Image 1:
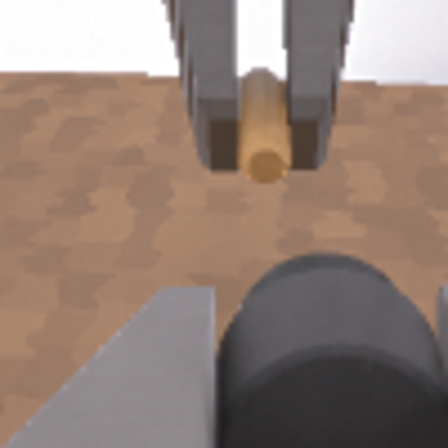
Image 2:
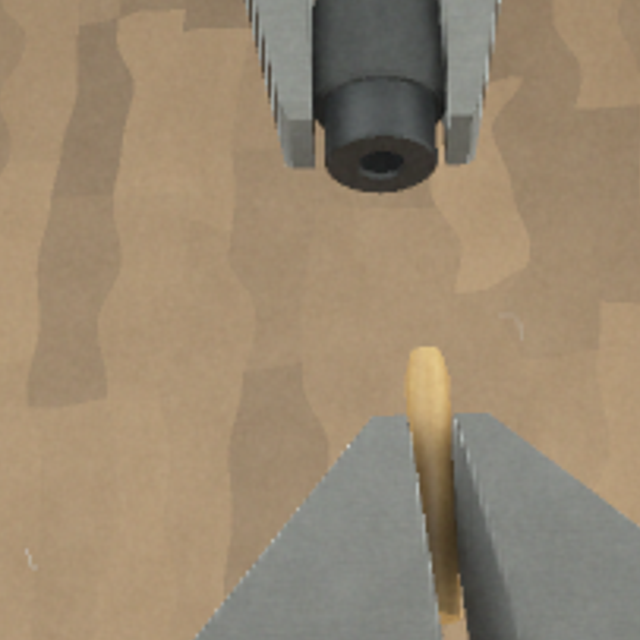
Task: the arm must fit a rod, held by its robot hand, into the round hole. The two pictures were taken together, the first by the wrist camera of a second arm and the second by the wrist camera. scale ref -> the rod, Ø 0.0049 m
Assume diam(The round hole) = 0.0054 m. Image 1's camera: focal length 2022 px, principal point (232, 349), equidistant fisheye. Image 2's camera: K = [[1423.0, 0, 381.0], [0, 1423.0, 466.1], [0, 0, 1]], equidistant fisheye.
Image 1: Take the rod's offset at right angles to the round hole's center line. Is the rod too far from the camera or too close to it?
Too close to the camera, by 6.2 mm.

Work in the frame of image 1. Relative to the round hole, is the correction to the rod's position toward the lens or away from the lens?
Away from the lens

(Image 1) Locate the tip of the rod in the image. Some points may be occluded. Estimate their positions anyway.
(265, 166)

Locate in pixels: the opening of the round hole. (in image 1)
(323, 335)

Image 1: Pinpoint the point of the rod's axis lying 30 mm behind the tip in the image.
(260, 90)

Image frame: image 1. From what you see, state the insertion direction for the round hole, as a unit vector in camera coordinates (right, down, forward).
[0.00, 0.35, -0.93]

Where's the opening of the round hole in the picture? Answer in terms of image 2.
(381, 165)

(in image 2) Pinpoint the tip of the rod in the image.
(425, 352)

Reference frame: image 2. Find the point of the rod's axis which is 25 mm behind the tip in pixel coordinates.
(435, 565)

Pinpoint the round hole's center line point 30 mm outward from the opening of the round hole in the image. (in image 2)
(390, 383)

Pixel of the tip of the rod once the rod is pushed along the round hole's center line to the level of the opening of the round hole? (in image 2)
(414, 138)

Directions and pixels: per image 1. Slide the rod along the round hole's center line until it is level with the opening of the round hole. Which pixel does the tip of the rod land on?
(272, 266)
